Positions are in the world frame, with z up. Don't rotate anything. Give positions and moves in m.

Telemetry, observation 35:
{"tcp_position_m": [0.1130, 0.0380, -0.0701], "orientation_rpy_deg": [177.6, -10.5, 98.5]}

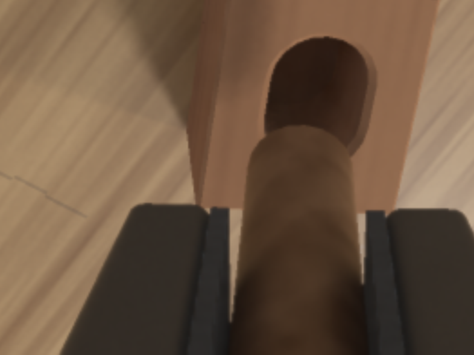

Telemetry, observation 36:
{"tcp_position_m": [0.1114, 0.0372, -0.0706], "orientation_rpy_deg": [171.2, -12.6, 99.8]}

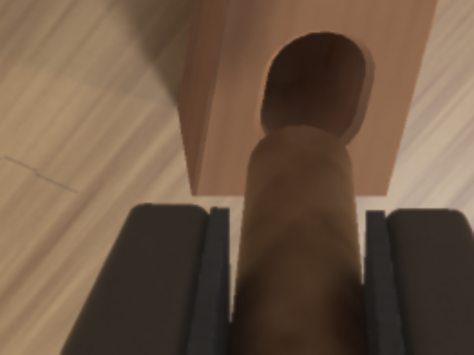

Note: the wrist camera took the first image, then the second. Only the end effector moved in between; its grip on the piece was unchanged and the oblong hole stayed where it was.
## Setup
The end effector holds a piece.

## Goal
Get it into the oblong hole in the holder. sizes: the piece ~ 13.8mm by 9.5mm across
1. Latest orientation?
[171.2, -12.6, 99.8]
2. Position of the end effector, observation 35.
[0.1130, 0.0380, -0.0701]
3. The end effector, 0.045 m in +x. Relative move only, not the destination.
[0.0450, 0.0000, 0.0000]
